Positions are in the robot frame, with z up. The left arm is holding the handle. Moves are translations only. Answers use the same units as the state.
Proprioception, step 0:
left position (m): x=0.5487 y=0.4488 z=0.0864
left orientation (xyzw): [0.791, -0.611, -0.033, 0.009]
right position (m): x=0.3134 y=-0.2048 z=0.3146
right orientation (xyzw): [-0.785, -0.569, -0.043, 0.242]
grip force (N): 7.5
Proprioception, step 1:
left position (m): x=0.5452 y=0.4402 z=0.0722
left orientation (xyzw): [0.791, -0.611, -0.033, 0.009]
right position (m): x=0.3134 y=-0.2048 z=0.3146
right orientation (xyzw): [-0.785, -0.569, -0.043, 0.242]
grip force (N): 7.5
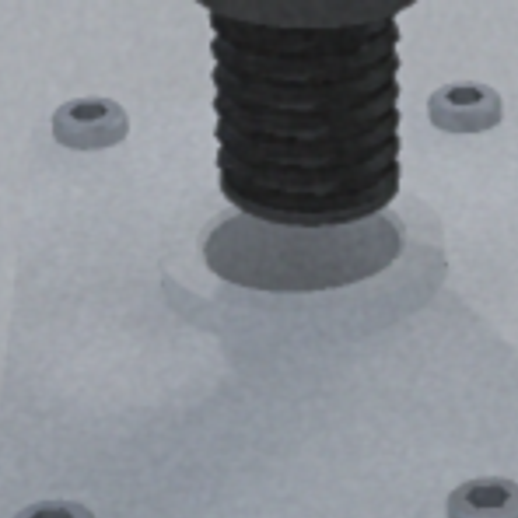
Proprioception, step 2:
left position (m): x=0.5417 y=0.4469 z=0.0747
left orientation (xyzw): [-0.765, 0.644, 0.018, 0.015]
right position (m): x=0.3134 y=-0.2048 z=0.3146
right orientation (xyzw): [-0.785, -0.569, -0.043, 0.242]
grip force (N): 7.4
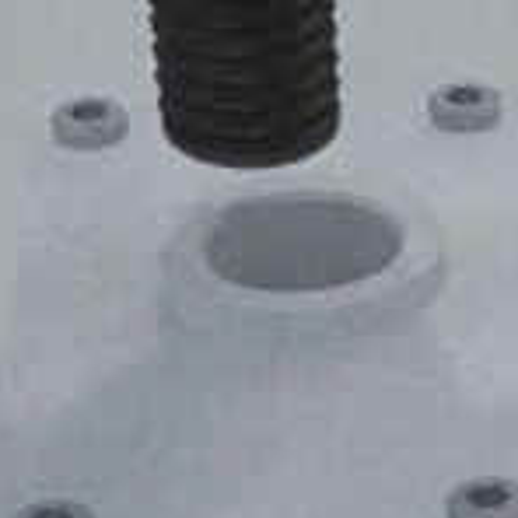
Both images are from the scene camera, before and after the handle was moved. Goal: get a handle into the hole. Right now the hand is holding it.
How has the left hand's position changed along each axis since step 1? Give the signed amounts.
x=-0.0035 y=0.0067 z=0.0025

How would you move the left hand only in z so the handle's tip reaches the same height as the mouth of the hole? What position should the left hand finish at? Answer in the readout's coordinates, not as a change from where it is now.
x=0.5417 y=0.4469 z=0.0655

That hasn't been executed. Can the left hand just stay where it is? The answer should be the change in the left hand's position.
x=0.0000 y=0.0000 z=0.0000
